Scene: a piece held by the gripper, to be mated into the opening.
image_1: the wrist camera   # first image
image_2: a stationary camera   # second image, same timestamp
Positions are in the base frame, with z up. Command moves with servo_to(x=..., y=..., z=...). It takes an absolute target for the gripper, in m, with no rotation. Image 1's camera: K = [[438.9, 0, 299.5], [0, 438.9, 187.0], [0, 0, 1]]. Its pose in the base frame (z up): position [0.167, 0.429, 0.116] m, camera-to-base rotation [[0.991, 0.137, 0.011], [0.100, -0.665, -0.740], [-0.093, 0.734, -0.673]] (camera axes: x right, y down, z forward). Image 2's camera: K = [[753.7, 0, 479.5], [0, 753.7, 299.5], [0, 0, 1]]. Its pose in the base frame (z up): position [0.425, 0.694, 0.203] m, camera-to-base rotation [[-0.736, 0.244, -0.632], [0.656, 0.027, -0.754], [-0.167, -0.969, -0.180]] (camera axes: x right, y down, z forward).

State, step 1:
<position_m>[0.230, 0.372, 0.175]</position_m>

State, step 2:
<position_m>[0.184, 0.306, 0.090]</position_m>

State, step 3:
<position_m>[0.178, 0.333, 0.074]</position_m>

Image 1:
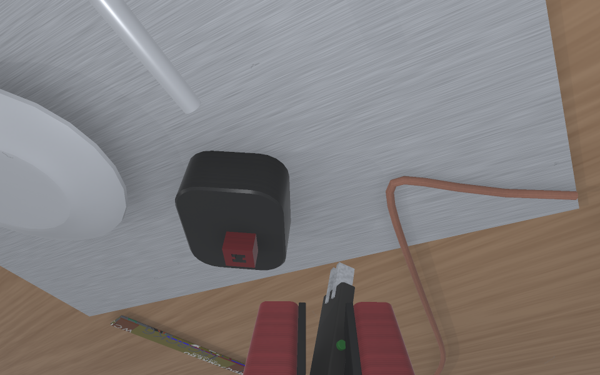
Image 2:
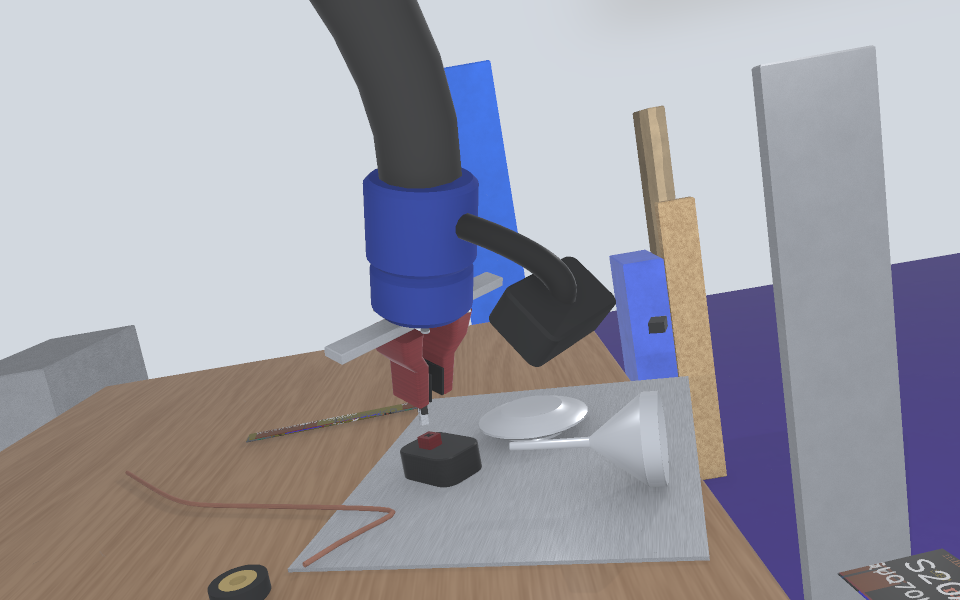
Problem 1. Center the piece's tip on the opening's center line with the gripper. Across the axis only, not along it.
servo_to(x=0.146, y=0.288, z=0.074)
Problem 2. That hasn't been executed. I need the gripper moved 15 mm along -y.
servo_to(x=0.178, y=0.318, z=0.074)
